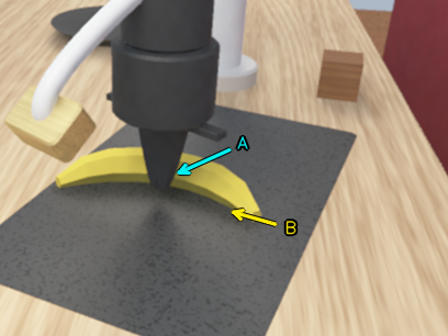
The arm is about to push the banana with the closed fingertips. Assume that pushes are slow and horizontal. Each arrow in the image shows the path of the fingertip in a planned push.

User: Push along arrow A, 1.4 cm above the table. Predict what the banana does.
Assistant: It slides, and turns clockwise by about 10° (seen from above).
